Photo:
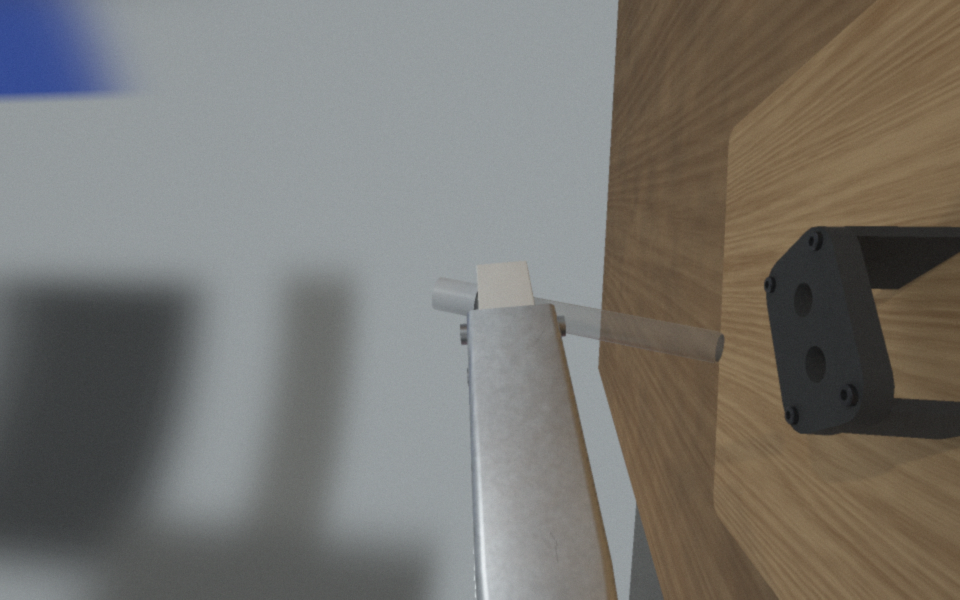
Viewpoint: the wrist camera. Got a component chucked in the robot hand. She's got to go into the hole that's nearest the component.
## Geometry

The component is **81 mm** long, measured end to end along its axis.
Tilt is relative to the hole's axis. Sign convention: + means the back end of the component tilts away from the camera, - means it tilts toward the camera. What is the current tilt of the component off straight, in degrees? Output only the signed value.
+5

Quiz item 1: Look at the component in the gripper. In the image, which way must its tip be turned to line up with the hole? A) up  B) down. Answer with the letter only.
A

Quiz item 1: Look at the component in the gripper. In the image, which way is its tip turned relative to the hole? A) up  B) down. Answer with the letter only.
B

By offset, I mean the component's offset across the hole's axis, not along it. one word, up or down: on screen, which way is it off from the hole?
up

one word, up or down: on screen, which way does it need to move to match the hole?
down

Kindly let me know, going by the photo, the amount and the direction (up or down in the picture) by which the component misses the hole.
Up, 3.1 mm

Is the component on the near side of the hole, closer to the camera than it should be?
No
